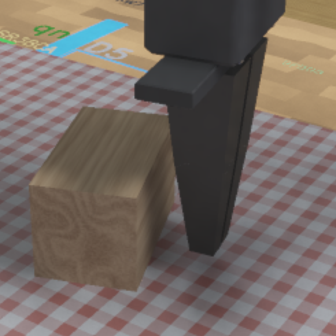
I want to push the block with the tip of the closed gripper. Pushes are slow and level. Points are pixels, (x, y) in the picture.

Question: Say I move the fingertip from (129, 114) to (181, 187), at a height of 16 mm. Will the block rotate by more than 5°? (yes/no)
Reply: yes
